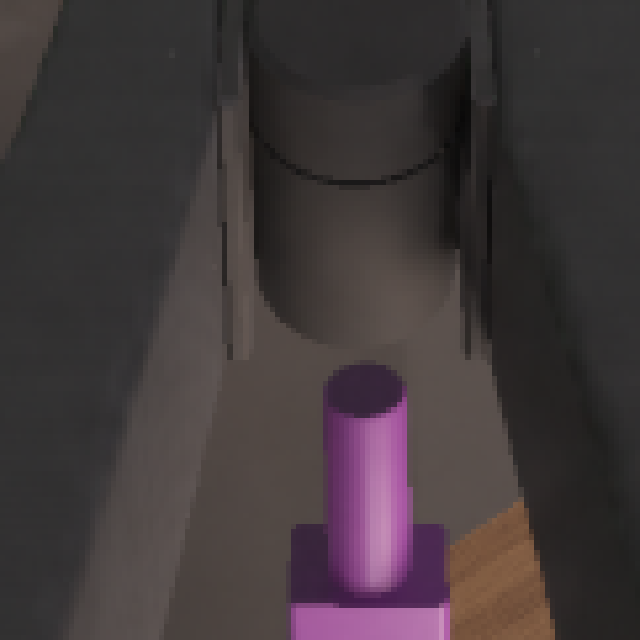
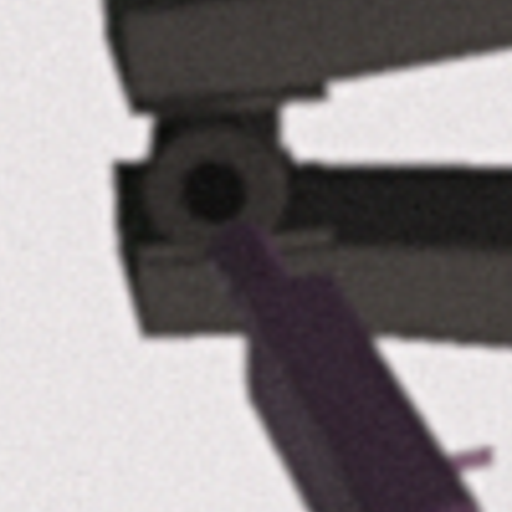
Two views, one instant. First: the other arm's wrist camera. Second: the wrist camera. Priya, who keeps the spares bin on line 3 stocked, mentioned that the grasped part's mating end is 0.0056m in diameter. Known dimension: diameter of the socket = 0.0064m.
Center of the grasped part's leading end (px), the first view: (364, 389)
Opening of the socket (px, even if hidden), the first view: (355, 267)
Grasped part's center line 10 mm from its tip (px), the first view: (367, 507)
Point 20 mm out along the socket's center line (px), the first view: (354, 441)
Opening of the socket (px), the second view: (213, 192)
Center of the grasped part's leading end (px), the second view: (238, 250)
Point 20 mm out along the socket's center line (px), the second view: (205, 300)
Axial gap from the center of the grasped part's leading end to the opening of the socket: 9.9 mm
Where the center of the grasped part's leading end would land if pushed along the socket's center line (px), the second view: (241, 198)
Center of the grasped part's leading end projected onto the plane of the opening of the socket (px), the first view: (365, 299)

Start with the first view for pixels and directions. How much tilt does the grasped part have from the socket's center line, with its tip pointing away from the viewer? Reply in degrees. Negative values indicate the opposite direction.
16

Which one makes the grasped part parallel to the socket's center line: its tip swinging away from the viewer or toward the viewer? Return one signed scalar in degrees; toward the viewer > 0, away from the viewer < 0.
16

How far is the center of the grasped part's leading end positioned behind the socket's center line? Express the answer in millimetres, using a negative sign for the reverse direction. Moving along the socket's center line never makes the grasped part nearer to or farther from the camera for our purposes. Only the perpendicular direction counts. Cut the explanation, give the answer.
-2.4

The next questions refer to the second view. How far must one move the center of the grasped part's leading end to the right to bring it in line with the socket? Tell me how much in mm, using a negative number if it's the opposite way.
-2.5

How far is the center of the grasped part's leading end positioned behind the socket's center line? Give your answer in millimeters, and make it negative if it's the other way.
0.4
